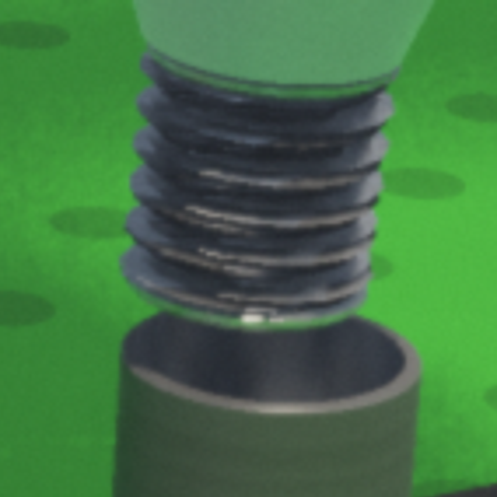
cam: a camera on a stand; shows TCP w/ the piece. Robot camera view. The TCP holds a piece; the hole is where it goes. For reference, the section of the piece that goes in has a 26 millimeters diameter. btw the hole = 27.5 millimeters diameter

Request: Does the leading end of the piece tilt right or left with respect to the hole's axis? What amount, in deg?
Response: Left, 3°
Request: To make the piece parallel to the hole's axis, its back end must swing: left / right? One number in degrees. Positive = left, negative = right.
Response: 3
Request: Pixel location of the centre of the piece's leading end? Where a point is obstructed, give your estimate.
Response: (243, 289)
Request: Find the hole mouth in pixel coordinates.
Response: (271, 352)
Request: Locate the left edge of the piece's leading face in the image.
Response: (127, 276)
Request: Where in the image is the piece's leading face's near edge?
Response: (240, 329)
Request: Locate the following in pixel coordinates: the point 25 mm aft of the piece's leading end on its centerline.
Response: (270, 51)
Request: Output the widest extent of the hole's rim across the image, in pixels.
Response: 269 px
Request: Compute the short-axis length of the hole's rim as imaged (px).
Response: 99 px
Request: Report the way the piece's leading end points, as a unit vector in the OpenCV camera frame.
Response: [-0.09, 0.89, 0.46]
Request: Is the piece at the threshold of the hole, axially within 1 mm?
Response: No
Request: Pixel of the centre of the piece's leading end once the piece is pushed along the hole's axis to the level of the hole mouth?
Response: (239, 350)
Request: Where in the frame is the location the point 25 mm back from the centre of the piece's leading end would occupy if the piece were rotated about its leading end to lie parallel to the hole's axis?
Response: (259, 51)
